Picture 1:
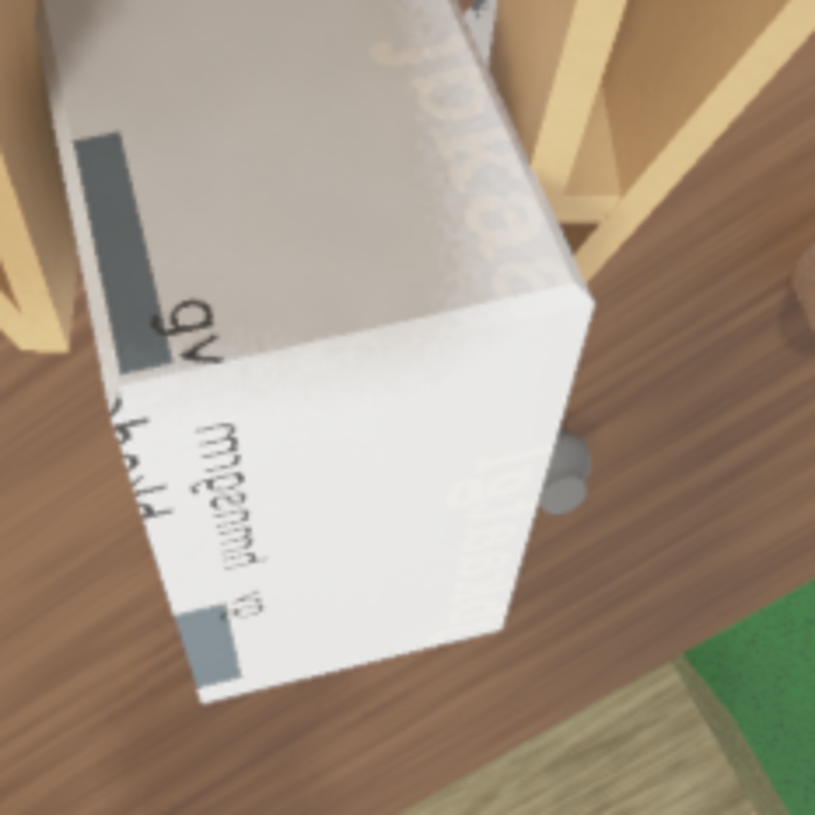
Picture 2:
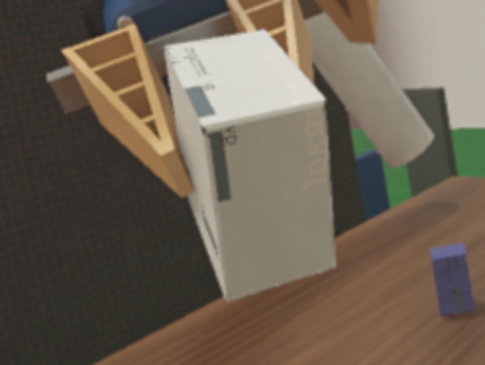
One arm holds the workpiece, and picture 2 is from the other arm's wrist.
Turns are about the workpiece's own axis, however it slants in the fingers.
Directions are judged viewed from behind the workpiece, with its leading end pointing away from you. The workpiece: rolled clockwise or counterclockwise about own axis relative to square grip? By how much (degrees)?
counterclockwise, 14 degrees
